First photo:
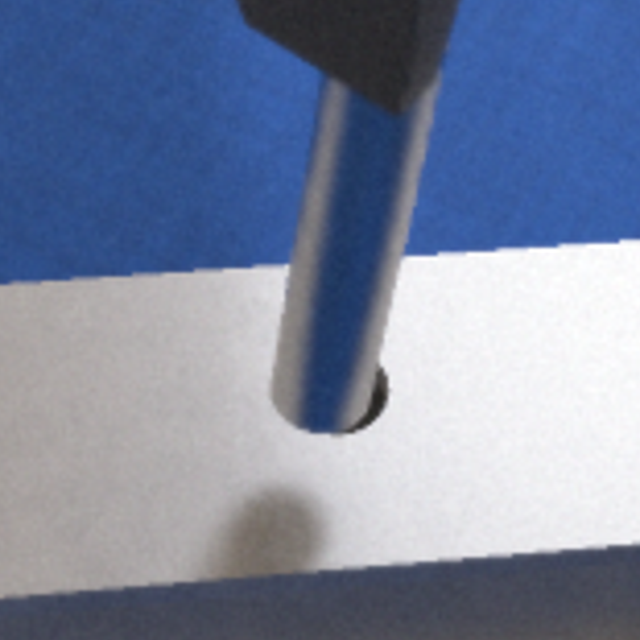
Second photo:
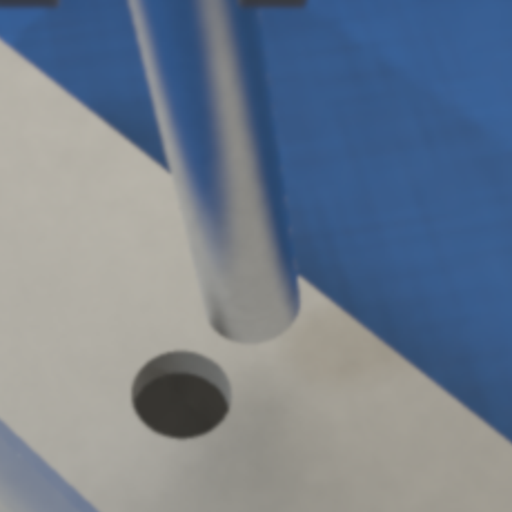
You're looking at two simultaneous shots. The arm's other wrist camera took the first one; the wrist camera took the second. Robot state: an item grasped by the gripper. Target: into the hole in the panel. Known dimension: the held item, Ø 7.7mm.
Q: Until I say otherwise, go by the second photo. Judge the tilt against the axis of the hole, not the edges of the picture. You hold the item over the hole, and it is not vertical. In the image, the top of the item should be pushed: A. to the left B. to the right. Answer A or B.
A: B

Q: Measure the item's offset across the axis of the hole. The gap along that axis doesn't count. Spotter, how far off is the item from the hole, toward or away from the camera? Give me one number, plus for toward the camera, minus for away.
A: -3 mm

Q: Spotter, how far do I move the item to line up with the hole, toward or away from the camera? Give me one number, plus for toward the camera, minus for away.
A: +3 mm

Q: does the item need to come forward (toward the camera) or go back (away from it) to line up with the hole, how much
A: forward, 3 mm

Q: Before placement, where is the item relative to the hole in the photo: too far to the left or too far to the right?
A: It's too far to the right.

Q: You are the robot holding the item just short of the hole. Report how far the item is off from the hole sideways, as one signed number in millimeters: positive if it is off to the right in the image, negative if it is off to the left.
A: +5 mm
